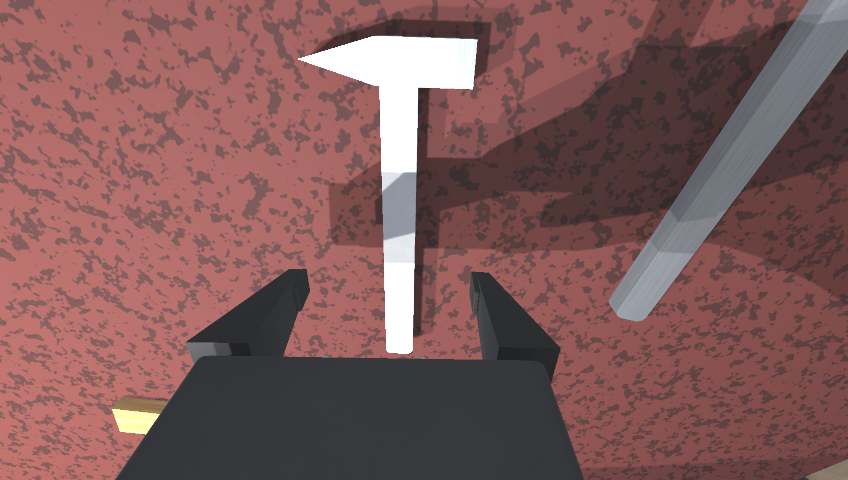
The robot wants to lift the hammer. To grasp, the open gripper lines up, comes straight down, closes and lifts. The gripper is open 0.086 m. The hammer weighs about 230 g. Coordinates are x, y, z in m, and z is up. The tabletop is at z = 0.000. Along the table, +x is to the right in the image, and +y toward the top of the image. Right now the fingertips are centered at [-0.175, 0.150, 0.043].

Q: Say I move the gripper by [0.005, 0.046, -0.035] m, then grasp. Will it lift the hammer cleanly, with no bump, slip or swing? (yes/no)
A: yes

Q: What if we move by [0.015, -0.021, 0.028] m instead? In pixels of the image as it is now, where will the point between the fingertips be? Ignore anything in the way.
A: [417, 349]

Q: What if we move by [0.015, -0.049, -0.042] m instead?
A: [419, 303]

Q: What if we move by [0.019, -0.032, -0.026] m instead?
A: [425, 298]
